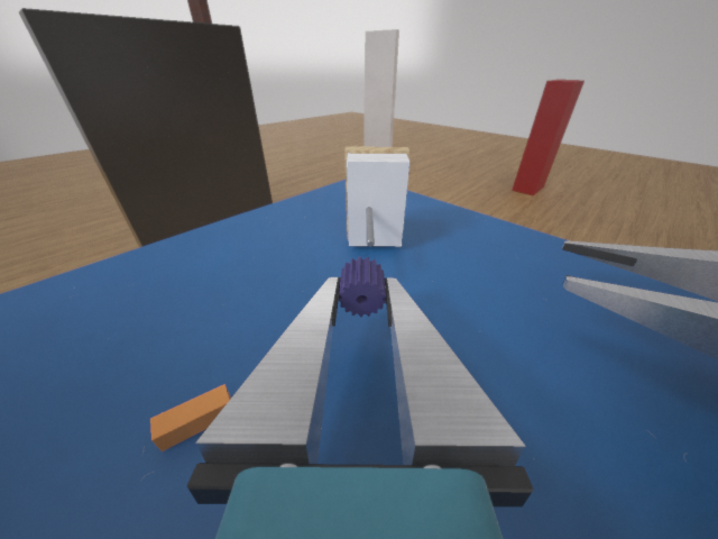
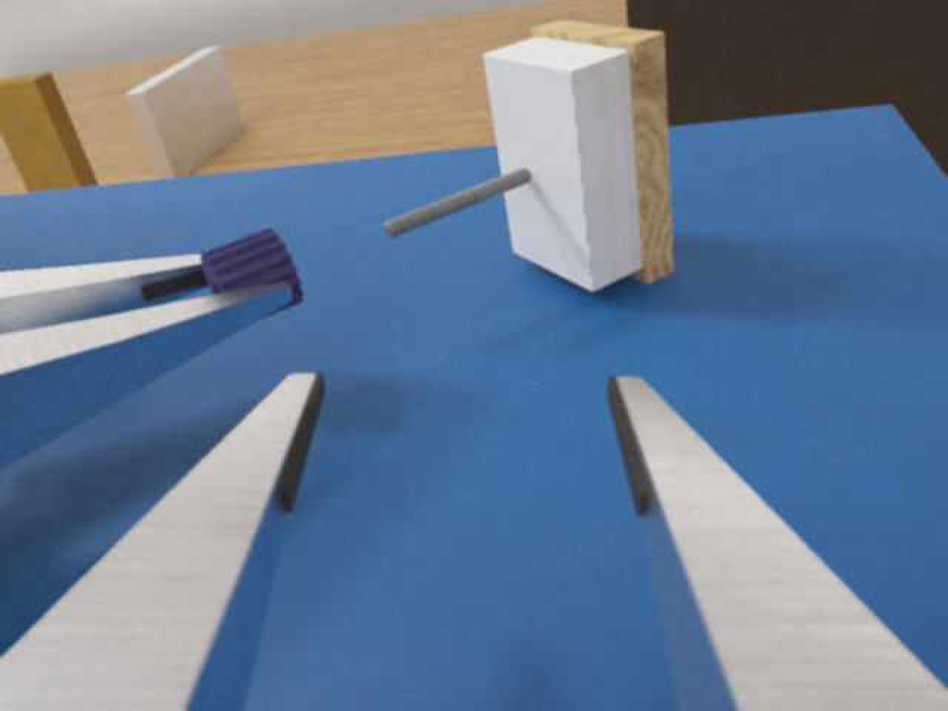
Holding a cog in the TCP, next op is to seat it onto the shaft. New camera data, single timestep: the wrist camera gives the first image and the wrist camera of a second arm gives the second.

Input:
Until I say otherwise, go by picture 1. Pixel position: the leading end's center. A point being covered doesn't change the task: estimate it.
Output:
(362,274)

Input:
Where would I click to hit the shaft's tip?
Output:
(370,244)

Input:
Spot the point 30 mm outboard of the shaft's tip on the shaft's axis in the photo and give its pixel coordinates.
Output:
(371,270)

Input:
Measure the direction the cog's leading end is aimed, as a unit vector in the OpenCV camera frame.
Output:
[0.01, -0.59, 0.81]

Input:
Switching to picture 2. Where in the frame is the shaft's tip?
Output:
(387,231)

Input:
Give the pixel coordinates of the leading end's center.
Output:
(285,265)

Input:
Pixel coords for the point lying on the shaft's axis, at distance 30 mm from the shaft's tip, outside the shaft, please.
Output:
(300,265)

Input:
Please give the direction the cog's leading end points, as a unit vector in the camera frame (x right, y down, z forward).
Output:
[0.84, -0.40, 0.37]

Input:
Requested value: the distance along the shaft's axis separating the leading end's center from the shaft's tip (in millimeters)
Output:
32.9 mm

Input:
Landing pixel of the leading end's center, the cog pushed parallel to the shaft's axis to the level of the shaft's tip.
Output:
(379,227)

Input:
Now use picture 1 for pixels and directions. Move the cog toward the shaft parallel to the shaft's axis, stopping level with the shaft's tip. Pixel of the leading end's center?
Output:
(362,244)
